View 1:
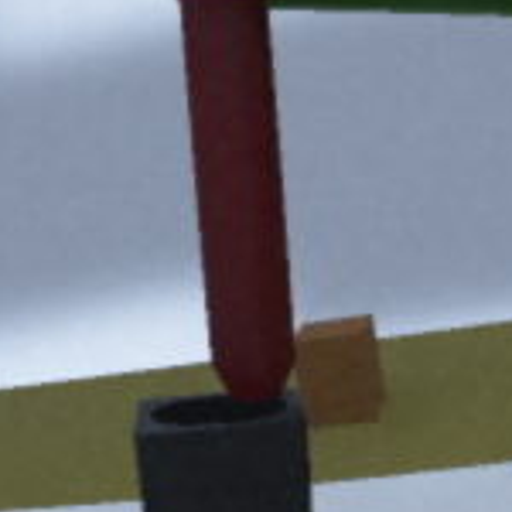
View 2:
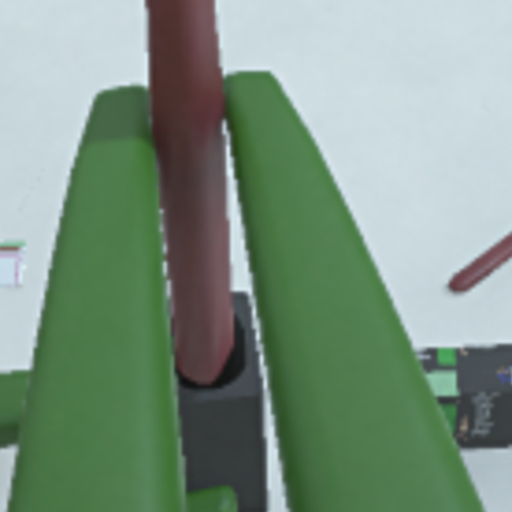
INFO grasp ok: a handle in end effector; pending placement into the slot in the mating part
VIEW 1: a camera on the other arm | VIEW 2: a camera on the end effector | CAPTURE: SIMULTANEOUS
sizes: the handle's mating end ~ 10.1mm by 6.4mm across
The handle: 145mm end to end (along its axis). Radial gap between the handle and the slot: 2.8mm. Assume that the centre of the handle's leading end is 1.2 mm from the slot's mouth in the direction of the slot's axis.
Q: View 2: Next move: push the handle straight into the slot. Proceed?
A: Not yet. Twist the handle 28 deg counterclockwise, as seen from its back end. Shift the handle 4.4 mm away from the camera. Then push it straight in.

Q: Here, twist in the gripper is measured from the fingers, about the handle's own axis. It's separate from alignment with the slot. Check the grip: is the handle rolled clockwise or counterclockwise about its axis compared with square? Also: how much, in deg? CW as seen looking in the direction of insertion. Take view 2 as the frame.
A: 28 deg clockwise

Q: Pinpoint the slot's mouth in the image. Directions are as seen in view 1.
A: (218, 409)

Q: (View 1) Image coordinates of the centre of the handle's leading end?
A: (255, 395)

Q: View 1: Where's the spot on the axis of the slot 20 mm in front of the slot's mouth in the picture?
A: (203, 234)

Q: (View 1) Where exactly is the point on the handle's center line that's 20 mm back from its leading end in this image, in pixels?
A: (241, 220)

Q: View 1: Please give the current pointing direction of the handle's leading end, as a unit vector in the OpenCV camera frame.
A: [0.08, 0.98, 0.17]

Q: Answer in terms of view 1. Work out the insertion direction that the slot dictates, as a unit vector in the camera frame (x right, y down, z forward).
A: [0.08, 0.98, 0.19]

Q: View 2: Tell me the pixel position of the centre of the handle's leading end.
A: (206, 366)

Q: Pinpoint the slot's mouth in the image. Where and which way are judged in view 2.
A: (204, 346)

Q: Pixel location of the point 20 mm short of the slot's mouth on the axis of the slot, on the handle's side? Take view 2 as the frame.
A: (195, 261)

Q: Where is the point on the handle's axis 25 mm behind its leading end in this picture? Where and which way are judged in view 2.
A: (198, 257)

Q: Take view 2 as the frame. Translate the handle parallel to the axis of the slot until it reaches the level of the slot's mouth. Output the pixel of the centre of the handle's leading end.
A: (207, 371)

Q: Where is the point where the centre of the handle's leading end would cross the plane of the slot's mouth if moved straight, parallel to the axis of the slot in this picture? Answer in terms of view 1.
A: (256, 405)

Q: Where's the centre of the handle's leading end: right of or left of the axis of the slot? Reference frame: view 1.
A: right

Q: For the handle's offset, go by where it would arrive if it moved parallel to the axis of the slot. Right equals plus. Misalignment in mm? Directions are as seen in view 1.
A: 4.4 mm
